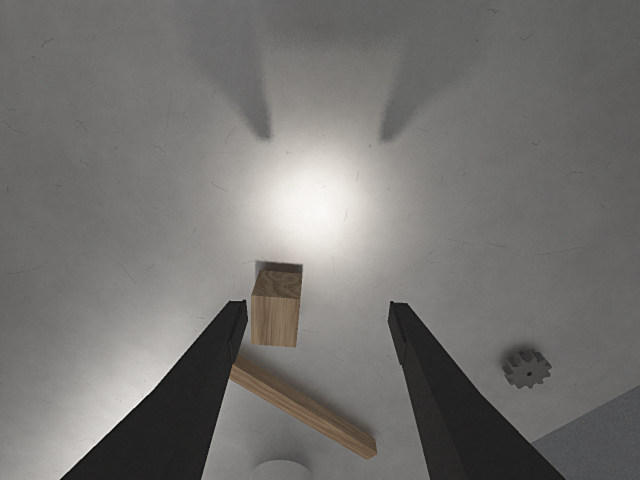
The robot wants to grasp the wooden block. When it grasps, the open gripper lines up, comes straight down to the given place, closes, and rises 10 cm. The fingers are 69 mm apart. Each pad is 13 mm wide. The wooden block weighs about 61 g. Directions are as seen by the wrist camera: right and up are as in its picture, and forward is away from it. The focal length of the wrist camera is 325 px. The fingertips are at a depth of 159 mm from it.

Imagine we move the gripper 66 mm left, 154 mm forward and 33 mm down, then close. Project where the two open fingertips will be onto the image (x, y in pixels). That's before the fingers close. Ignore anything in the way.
[214, 309] and [285, 310]

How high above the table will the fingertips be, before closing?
24 mm

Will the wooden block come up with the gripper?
No.
